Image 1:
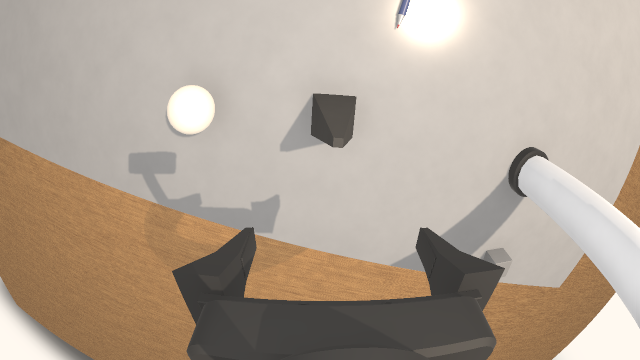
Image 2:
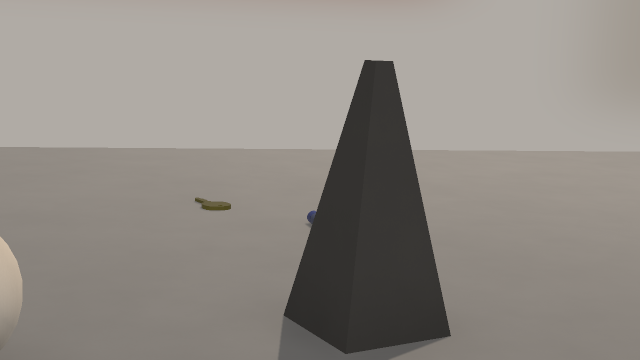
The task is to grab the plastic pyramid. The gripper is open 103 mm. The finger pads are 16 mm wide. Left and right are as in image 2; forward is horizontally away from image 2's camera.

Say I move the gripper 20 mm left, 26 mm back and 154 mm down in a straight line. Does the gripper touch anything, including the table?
No
